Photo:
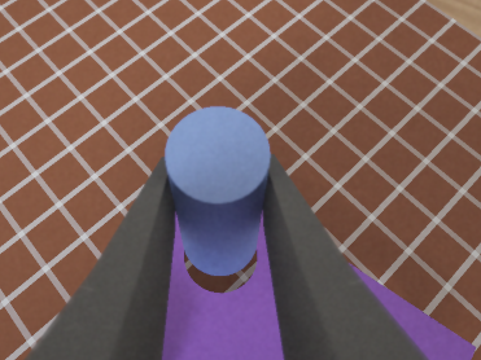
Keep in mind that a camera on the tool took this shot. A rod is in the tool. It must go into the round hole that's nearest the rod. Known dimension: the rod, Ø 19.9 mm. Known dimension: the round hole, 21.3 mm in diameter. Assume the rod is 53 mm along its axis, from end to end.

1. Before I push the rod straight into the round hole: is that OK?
Yes. It's lined up and straight, so guide it straight in.
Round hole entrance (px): [220, 254]
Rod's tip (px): [219, 237]
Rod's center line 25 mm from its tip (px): [219, 203]
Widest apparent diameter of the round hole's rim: 75 px
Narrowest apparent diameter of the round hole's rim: 73 px
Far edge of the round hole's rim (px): [219, 217]
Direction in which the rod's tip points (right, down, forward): [0.02, 0.56, 0.83]
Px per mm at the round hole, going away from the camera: 3.5
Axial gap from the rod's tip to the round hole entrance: 16 mm
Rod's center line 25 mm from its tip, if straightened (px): [219, 203]
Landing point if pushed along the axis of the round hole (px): [220, 254]
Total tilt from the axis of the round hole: 0°
